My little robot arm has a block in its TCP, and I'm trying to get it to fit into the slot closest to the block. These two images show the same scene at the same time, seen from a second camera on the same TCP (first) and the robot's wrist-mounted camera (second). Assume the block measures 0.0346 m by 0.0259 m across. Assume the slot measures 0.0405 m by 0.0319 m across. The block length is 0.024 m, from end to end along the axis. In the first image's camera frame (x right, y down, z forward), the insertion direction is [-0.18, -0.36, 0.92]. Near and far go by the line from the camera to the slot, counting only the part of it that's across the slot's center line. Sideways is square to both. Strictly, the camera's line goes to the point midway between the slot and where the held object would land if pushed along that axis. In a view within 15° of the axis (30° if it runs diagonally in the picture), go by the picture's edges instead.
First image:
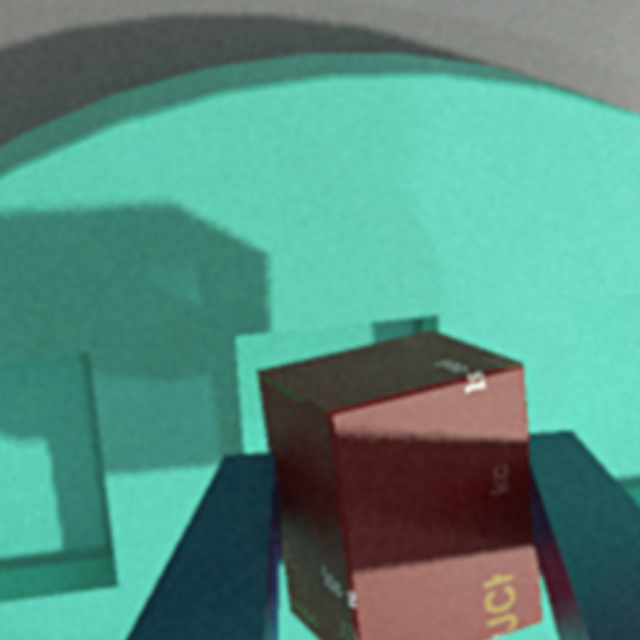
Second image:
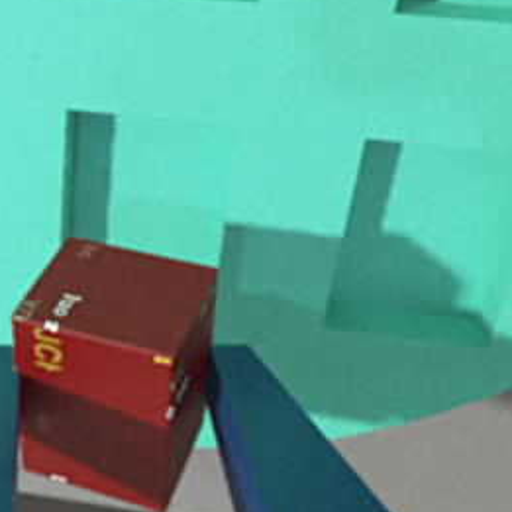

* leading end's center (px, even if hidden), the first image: (359, 469)
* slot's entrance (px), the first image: (343, 445)
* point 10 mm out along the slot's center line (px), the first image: (356, 471)
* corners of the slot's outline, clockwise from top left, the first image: (235, 336), (438, 314), (441, 543), (253, 568)
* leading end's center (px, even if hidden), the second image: (140, 330)
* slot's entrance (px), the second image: (142, 216)
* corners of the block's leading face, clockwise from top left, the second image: (72, 237), (216, 267), (202, 417), (76, 382)
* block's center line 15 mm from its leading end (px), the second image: (109, 385)
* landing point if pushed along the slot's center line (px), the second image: (153, 256)
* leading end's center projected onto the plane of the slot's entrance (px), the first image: (322, 397)
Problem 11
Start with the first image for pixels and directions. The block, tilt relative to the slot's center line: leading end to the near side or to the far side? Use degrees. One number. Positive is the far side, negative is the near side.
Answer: 1
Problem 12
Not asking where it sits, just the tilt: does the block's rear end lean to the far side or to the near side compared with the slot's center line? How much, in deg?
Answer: 1° to the near side
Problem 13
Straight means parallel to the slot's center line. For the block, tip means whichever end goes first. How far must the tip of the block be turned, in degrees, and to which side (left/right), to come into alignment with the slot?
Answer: 15 degrees, right
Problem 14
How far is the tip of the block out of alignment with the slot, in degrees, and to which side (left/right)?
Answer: 15 degrees, left
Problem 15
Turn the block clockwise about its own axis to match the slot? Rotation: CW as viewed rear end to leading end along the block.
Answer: yes
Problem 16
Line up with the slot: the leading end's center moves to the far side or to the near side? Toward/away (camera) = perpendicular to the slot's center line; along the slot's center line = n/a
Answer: far side
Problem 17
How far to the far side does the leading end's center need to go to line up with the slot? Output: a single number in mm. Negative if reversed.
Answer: 9.1
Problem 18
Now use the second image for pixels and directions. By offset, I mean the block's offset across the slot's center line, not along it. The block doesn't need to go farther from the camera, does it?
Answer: No, it doesn't.
